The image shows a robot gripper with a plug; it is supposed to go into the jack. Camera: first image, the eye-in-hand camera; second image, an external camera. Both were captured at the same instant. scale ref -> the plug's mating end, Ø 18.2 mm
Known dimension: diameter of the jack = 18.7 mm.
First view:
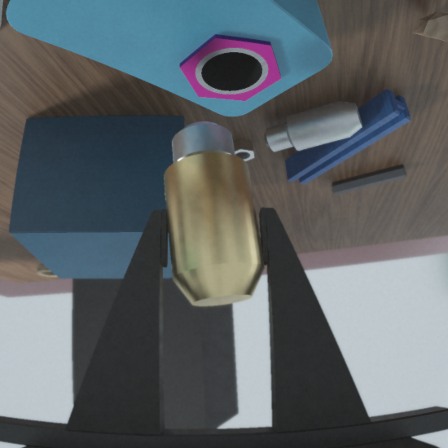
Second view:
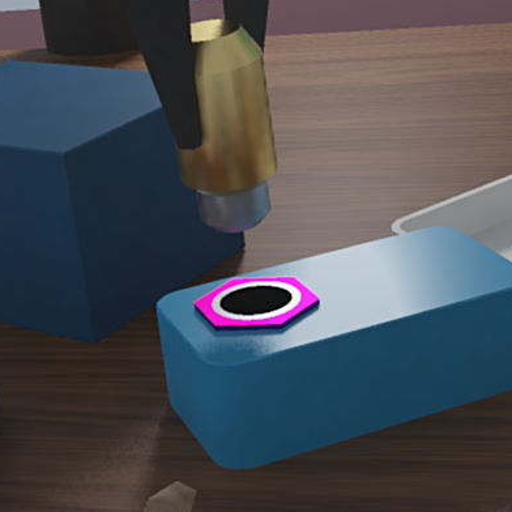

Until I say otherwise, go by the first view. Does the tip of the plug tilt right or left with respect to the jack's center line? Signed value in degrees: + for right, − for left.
-4
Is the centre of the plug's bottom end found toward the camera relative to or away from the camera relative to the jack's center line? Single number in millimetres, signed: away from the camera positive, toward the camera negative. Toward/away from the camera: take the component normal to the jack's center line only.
8.1
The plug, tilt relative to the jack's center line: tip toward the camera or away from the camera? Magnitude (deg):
0°
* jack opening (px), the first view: (231, 72)
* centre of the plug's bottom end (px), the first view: (201, 133)
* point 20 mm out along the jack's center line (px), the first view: (236, 125)
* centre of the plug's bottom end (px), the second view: (237, 221)
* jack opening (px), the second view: (256, 300)
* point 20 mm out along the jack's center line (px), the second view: (247, 226)
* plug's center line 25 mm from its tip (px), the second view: (223, 130)
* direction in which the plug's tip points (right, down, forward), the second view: [0.13, 0.88, 0.45]
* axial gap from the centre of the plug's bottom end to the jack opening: 16.6 mm
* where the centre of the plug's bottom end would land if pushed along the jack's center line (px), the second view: (244, 280)
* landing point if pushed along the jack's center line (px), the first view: (199, 90)
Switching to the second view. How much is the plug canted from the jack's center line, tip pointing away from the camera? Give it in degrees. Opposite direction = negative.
4
